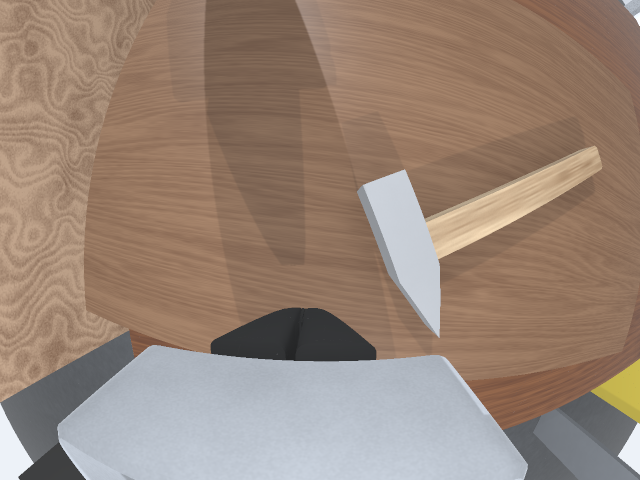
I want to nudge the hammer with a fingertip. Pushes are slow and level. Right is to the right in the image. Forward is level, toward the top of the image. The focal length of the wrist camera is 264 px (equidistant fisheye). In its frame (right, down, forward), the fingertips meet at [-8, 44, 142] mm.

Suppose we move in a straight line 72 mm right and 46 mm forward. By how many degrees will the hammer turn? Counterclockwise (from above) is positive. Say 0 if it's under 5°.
0

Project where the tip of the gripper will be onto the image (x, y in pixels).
[432, 237]

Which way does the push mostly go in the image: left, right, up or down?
right

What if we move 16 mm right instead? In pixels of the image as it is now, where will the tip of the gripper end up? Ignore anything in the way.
[333, 319]

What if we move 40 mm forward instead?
[304, 246]
